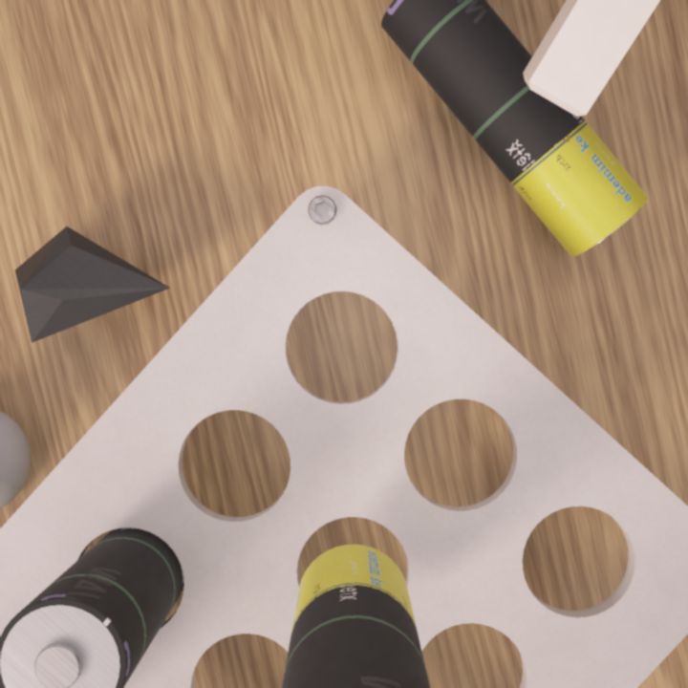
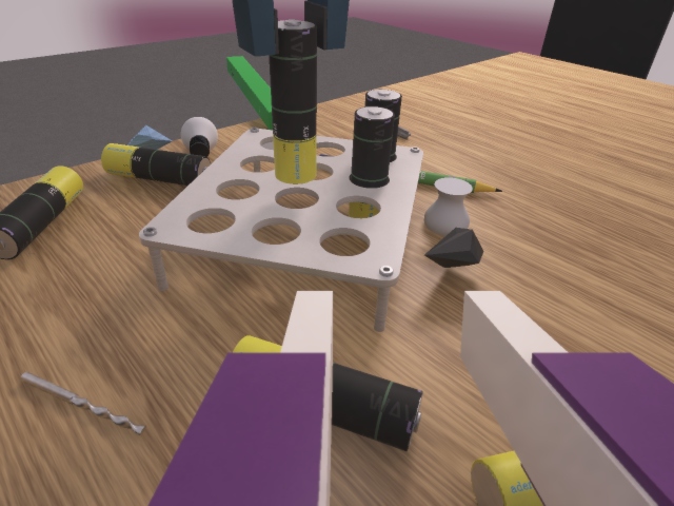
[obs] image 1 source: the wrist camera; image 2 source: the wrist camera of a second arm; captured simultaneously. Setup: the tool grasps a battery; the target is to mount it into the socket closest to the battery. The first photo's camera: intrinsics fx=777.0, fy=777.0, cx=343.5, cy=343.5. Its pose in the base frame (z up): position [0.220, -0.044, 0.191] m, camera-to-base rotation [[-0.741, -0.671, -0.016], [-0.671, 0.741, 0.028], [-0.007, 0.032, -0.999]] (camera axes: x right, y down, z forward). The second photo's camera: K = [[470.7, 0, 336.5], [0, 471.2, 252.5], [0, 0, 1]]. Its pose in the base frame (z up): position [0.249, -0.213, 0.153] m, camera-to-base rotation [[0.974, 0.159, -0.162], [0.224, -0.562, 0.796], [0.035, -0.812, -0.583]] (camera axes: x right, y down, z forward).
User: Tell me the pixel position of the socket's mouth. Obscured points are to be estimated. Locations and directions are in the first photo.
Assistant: (352, 572)
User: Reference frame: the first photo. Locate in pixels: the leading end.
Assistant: (353, 598)
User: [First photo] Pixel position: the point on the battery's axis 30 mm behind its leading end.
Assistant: (355, 669)
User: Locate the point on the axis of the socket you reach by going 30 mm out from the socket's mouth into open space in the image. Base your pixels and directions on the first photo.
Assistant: (353, 631)
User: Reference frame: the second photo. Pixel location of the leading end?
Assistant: (295, 175)
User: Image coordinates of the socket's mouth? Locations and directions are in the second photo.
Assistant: (296, 197)
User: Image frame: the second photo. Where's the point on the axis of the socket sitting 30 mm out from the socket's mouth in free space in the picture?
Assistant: (295, 143)
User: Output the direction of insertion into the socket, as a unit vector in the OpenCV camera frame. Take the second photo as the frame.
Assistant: [-0.04, 0.81, 0.58]
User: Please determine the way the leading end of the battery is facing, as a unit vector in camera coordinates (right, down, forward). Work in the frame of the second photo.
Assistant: [-0.03, 0.81, 0.58]
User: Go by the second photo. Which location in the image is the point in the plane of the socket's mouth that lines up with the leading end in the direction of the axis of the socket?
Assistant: (296, 196)
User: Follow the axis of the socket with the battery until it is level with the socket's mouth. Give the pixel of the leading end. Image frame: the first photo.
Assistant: (353, 576)
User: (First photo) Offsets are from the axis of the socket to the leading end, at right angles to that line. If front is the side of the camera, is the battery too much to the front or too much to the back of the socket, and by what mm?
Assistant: Too much to the back, 1 mm.
